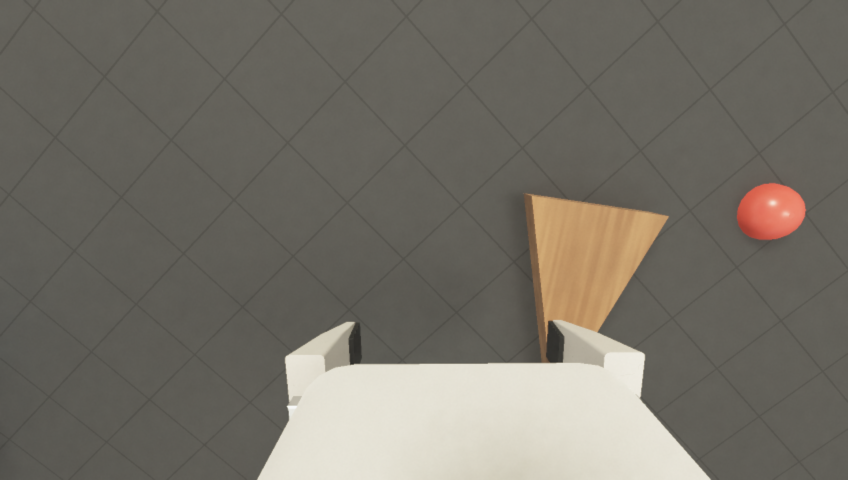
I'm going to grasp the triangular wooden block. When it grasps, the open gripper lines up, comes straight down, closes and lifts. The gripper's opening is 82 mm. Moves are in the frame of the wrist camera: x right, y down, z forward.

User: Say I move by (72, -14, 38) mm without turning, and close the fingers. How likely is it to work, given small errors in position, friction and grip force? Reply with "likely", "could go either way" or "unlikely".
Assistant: could go either way

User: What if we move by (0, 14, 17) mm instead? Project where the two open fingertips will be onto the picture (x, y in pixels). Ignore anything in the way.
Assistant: (366, 360) and (535, 358)

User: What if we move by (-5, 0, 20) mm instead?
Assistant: (358, 329) and (524, 327)

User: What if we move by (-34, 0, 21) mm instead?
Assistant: (299, 329) and (464, 327)

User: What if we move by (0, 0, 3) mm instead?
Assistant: (362, 338) and (544, 336)

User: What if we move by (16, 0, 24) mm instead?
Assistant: (400, 327) and (563, 326)

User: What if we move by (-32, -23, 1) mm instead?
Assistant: (290, 288) and (474, 286)

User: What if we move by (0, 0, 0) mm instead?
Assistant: (361, 338) and (546, 337)

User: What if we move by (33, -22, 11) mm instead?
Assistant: (433, 287) and (608, 285)
